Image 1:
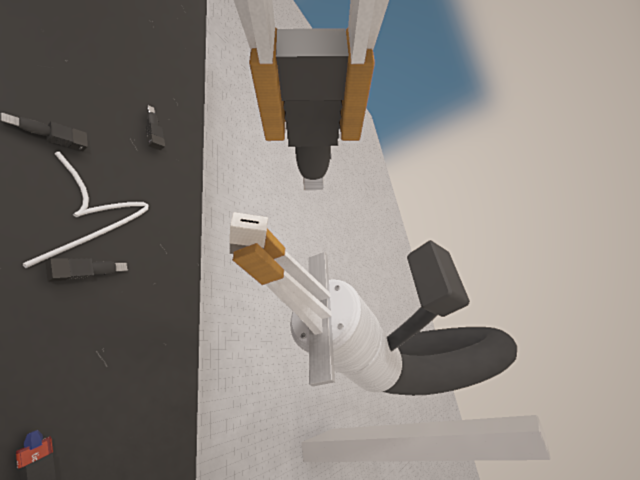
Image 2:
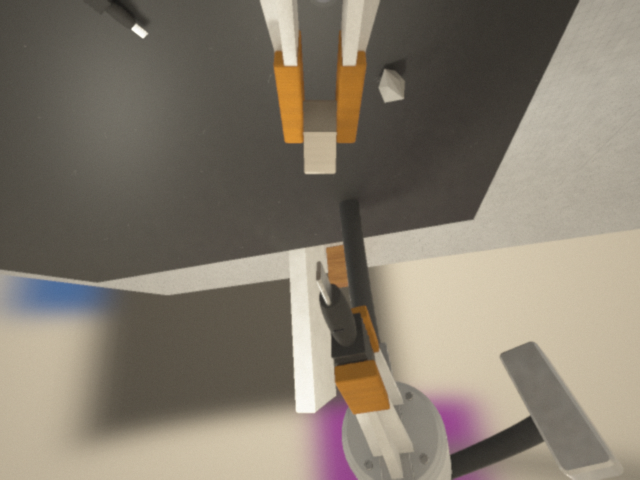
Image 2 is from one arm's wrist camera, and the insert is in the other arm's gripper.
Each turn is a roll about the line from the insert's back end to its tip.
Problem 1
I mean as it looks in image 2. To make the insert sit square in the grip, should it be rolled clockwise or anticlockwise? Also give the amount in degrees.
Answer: 1° anticlockwise
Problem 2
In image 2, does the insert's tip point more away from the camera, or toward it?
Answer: toward
